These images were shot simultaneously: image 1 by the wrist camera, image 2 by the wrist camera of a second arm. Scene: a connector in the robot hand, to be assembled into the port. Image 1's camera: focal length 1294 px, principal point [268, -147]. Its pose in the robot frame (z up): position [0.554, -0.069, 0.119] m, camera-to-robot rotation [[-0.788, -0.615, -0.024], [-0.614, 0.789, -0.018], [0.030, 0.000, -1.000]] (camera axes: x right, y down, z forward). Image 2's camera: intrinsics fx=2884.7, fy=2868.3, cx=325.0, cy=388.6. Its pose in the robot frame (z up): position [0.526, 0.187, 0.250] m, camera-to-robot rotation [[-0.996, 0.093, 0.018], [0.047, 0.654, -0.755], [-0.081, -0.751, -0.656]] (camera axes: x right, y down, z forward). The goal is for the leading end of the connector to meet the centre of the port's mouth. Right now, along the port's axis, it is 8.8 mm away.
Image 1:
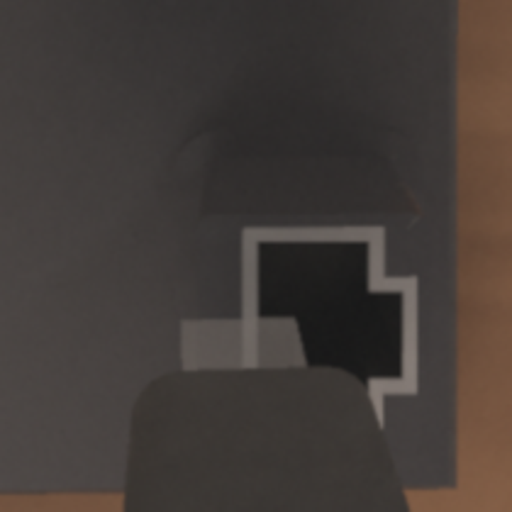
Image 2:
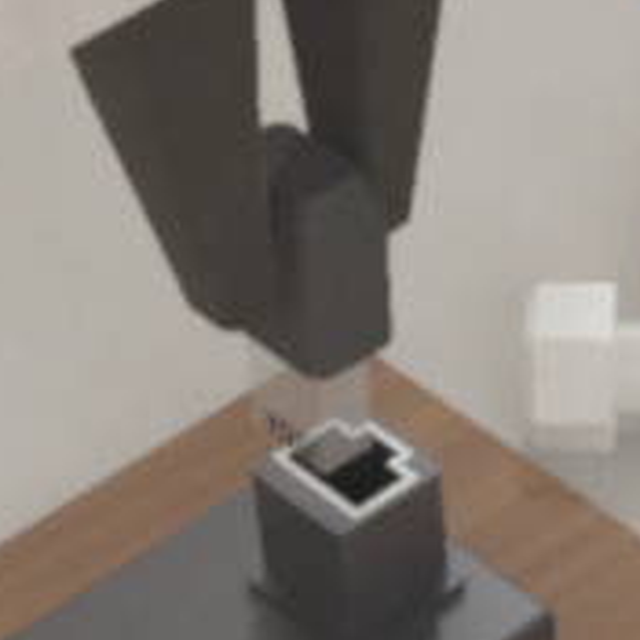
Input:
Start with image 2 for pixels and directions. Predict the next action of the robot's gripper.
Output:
Move the connector 0.003 m right and 0.004 m away from the camera. Then slide it straight in.
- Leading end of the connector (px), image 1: [238, 416]
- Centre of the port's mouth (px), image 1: [313, 335]
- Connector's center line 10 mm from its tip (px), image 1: [247, 502]
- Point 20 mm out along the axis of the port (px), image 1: [339, 485]
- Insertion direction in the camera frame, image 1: [-0.03, 0.00, 1.00]
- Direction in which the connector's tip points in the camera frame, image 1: [-0.07, 0.00, 1.00]
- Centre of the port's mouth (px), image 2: [345, 467]
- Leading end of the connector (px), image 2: [312, 436]
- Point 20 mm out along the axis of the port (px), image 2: [330, 329]
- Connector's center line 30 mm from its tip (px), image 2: [295, 211]
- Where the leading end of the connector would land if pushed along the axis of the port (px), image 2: [319, 495]
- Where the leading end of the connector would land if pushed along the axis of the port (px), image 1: [237, 358]
